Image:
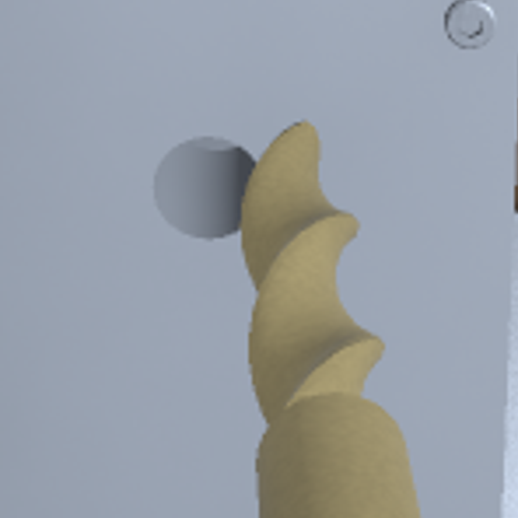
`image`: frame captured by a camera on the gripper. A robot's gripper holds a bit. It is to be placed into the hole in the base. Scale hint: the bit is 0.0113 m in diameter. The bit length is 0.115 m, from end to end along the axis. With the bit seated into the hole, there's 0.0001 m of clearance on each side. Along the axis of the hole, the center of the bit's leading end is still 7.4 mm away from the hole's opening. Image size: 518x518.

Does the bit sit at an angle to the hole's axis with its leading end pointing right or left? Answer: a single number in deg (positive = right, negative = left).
-2
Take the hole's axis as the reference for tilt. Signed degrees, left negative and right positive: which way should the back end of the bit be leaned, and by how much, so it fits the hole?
-2°
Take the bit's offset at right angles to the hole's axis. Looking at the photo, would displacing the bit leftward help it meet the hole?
Yes
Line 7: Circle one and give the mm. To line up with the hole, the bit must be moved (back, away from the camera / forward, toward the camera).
Back, away from the camera, 5 mm
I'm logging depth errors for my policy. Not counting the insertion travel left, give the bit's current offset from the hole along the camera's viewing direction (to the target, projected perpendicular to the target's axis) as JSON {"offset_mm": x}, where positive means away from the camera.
{"offset_mm": -5}
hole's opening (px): (208, 188)
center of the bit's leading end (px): (292, 171)
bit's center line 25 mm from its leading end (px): (304, 263)
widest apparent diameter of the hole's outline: 111 px
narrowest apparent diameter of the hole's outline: 101 px
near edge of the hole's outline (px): (210, 137)
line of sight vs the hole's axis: 20°
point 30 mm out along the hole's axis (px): (198, 299)
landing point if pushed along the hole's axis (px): (292, 147)
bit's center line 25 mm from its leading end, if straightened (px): (293, 263)
